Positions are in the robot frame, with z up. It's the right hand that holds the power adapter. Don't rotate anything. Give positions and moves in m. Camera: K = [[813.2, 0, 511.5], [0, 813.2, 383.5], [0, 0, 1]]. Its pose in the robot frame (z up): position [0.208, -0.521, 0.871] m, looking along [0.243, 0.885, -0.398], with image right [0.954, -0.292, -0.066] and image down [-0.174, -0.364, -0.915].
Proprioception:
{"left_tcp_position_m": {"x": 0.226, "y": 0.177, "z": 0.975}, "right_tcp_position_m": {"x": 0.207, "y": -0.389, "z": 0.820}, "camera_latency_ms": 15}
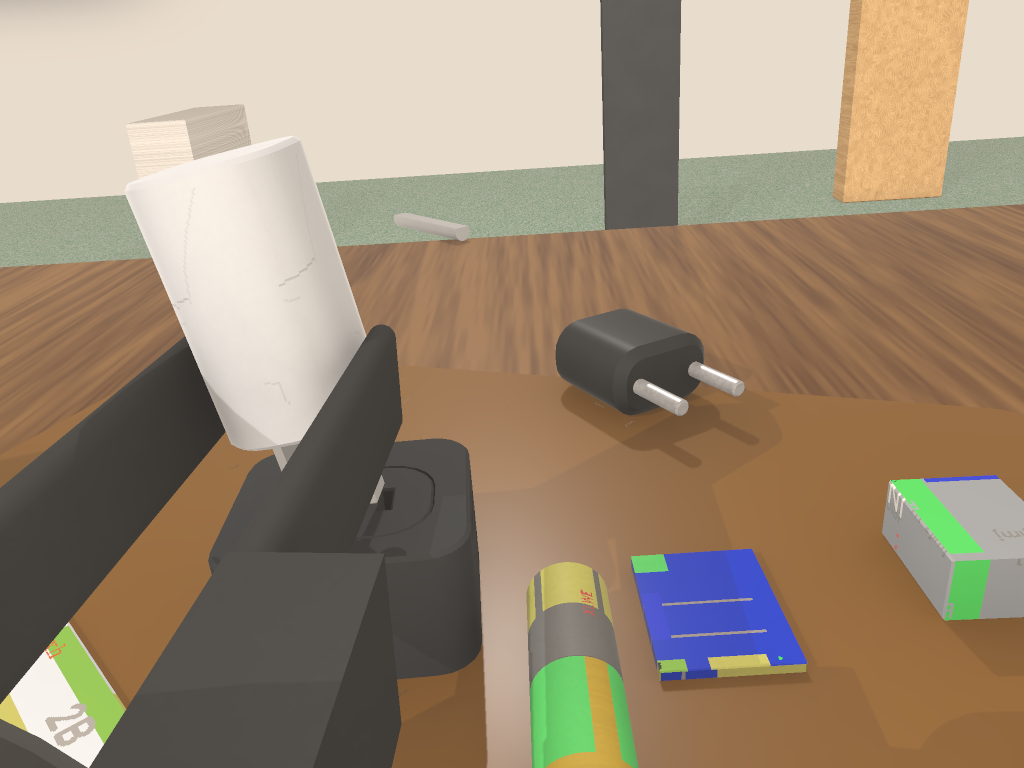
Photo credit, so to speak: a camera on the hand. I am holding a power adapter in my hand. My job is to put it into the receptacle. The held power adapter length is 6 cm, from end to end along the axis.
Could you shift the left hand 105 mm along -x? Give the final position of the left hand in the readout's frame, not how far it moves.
{"x": 0.121, "y": 0.177, "z": 0.975}
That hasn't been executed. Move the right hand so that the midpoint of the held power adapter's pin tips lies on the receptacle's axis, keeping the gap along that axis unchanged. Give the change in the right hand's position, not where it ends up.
{"x": 0.001, "y": 0.001, "z": 0.000}
